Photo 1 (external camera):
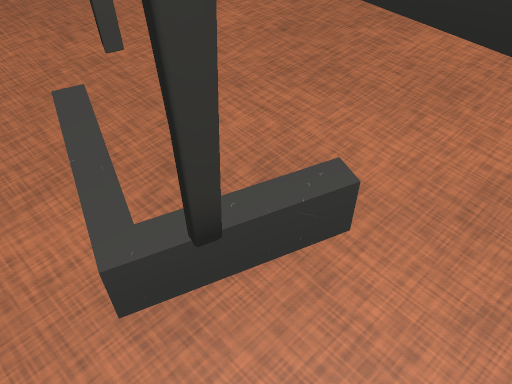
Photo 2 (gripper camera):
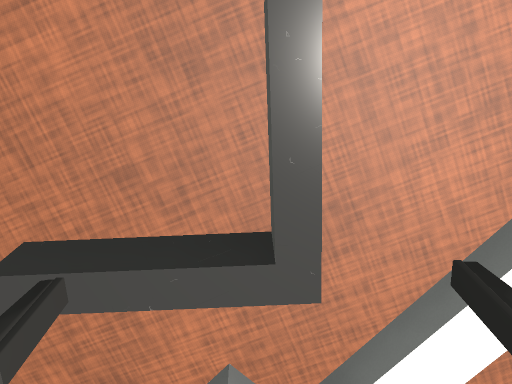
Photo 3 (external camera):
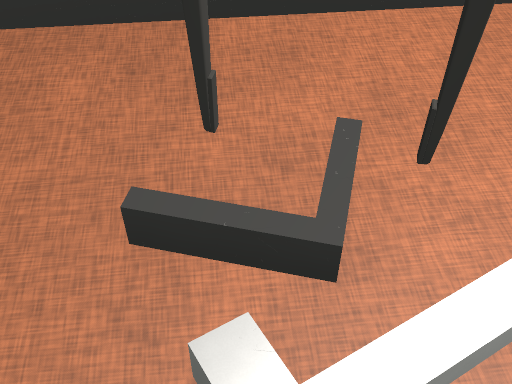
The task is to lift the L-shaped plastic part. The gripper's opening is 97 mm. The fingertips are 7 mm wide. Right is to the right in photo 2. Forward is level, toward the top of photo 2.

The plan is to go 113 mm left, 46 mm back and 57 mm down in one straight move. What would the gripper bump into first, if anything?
The L-shaped plastic part
